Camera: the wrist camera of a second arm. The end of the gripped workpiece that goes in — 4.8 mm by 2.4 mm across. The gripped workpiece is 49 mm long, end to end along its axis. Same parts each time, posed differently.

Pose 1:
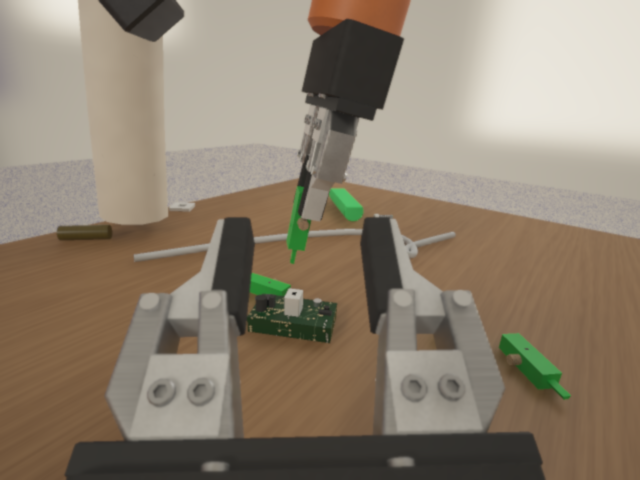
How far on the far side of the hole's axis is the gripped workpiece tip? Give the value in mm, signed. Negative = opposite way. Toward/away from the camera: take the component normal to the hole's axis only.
3
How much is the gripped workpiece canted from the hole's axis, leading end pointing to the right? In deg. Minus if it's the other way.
-9
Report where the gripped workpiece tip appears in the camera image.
[291, 262]
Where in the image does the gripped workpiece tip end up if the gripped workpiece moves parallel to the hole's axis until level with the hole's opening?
[291, 291]

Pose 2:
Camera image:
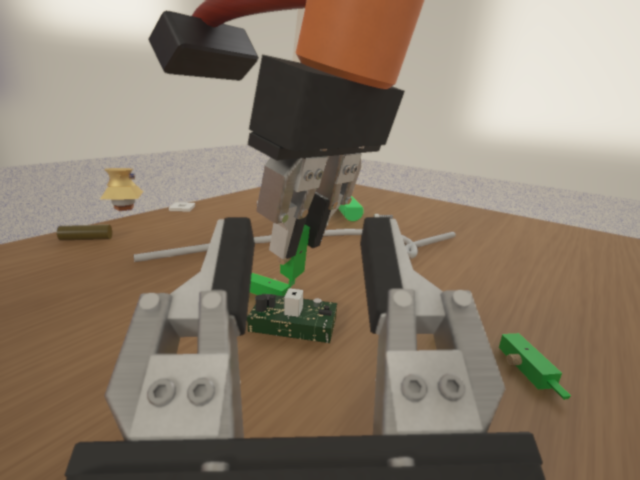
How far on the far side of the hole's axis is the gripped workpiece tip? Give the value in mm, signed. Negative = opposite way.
2
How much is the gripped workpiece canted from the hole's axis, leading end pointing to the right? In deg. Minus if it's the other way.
-2
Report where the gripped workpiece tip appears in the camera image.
[291, 284]
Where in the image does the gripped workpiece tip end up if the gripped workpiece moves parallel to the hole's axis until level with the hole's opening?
[291, 292]

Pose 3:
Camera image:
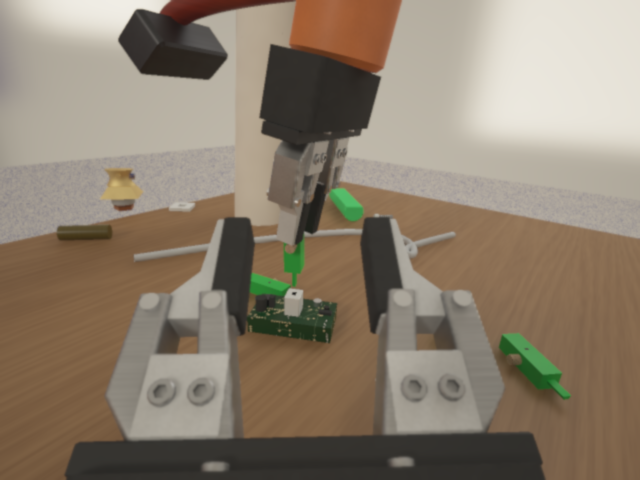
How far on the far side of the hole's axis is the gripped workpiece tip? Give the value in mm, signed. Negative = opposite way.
-2
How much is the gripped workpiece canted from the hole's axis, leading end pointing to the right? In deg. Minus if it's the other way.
1
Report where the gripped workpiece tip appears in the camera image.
[294, 285]
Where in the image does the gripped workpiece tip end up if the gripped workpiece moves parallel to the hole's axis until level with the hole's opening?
[294, 295]

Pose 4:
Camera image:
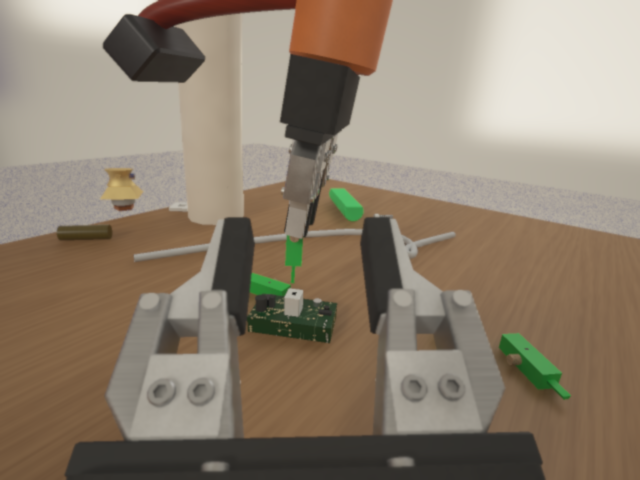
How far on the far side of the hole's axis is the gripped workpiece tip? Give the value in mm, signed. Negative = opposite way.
1
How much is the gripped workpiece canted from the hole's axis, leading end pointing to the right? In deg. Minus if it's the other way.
-2
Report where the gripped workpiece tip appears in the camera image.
[292, 282]
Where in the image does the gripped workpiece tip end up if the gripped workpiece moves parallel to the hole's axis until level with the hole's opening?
[292, 292]

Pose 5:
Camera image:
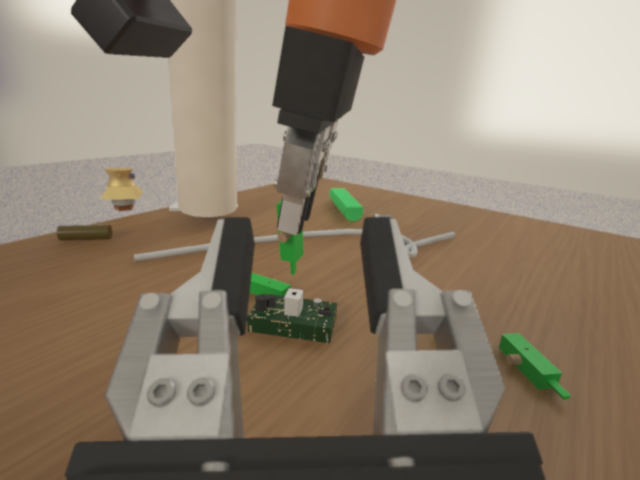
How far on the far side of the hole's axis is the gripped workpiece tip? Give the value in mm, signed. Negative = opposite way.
-2
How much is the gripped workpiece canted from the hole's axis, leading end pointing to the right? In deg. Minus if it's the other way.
4
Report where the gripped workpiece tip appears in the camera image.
[293, 273]
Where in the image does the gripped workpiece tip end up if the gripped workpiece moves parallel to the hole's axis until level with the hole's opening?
[292, 294]

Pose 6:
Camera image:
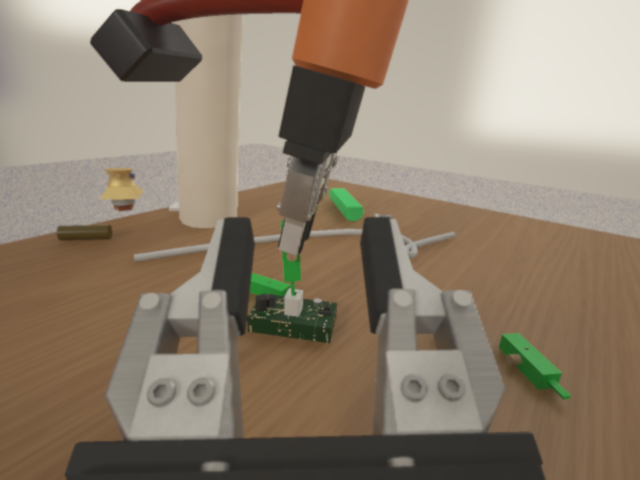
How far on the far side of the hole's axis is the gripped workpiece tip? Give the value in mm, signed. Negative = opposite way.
-3
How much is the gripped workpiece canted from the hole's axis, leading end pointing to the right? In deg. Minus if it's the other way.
4
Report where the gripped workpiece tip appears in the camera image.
[293, 294]
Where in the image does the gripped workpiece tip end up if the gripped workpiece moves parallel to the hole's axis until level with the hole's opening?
[293, 296]

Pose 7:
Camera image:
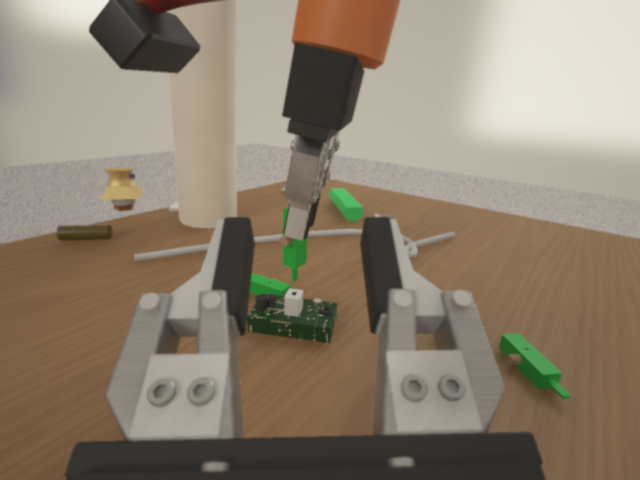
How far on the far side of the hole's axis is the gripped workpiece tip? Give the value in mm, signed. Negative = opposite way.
0
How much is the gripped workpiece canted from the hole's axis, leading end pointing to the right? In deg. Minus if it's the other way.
0
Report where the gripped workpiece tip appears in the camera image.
[294, 280]
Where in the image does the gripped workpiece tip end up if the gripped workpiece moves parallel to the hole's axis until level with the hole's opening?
[293, 293]

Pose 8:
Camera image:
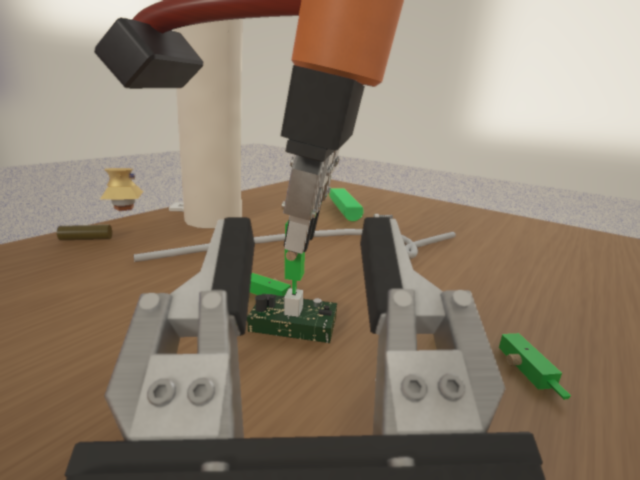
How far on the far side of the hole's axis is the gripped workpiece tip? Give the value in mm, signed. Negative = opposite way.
0
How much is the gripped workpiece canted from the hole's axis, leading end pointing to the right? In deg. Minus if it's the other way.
0
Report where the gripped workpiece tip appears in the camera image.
[294, 292]
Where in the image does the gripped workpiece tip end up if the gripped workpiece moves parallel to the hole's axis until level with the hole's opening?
[294, 293]
